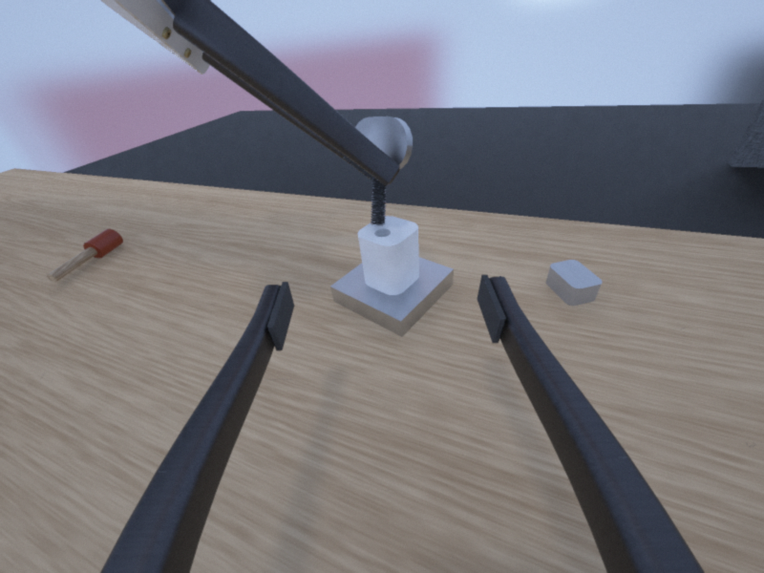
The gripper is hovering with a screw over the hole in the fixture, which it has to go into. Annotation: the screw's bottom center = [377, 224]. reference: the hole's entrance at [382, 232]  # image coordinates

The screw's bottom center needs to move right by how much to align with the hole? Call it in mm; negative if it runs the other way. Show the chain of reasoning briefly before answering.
Bottom at [377, 224], hole at [382, 232]
Gap along the axis ≈ 3.8 mm
Pushed straight in, it lands at [378, 229]
Its miss has a component of 3.9 px left
Scale that way ≈ 1.52 px/mm
Offset = 3.9 / 1.52 = 2.6 mm
Answer: 2.6
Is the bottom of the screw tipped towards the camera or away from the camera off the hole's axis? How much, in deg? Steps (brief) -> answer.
If it were straight, the screw would be seen about 62° from end-on
It's seen about 79° from end-on
Its back end leans 79 - 62 = 17° away from the camera, so its bottom points towards the camera
Answer: 17° towards
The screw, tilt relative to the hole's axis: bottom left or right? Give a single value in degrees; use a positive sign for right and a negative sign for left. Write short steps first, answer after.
Bottom at [377, 224]
50 mm back along its center line: [380, 141]
If it were straight, that would be at [369, 145]
The difference has a component of 12.3 px right
At about 1.72 px/mm, that's 12.3 / 1.72 = 7.2 mm
Its back end leans asin(7.2 / 50) = 8° that way, so its bottom points left
Answer: -8
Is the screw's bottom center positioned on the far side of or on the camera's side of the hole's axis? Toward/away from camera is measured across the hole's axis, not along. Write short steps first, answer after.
Bottom at [377, 224], hole at [382, 232]
Gap along the axis ≈ 3.8 mm
Pushed straight in, it lands at [378, 229]
Its miss has a component of 3.6 px away from the camera
Scale that way ≈ 0.75 px/mm
Offset = 3.6 / 0.75 = 4.8 mm
Answer: far side
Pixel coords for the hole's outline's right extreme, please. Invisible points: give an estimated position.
[390, 231]
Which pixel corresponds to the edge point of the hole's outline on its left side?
[374, 233]
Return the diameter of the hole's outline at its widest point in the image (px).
16
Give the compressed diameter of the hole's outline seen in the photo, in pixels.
8
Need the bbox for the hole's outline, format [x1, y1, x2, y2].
[374, 228, 390, 237]
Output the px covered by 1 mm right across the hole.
1.5
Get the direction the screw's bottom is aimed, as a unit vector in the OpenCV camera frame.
[-0.04, 0.93, 0.37]
